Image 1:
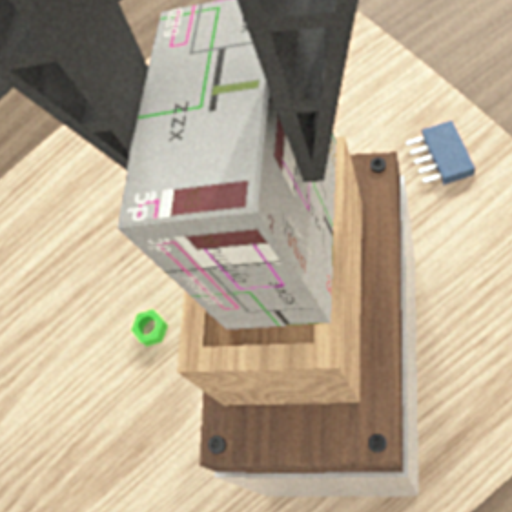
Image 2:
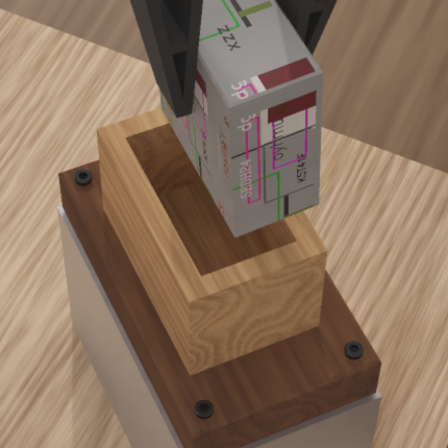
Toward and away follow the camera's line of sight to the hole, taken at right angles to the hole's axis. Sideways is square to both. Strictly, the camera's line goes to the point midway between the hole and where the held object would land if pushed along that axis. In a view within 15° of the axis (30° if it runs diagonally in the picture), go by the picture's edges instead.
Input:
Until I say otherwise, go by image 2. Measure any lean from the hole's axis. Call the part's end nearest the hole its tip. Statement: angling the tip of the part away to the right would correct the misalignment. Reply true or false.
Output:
false
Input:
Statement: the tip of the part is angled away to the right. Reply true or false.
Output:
true
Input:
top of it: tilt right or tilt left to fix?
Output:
right
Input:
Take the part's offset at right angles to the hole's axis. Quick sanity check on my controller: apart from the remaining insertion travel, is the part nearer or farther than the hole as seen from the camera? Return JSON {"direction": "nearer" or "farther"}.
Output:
{"direction": "farther"}
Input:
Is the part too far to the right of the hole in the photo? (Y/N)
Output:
Y
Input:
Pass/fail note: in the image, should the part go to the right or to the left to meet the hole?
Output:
To the left
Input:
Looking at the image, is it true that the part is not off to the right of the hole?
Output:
No
